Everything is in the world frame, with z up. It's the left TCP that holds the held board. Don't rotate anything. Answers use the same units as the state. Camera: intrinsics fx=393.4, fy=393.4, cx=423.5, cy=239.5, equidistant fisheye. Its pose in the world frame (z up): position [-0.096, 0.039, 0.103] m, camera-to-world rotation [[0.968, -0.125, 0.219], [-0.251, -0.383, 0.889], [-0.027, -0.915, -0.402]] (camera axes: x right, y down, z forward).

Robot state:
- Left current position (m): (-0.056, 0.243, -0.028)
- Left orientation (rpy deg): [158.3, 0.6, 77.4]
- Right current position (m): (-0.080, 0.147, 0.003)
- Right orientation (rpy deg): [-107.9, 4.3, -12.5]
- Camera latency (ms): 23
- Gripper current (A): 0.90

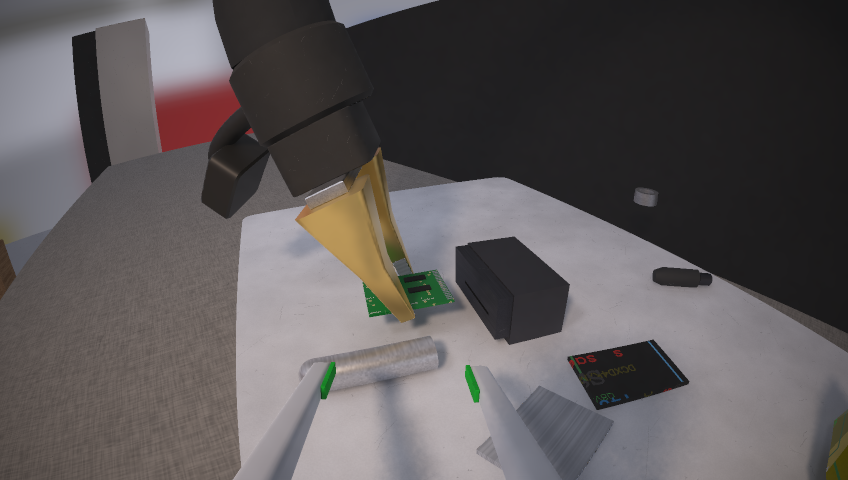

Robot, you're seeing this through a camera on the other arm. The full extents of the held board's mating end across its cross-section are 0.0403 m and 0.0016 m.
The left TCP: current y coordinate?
0.243

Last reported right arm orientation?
[-107.9, 4.3, -12.5]
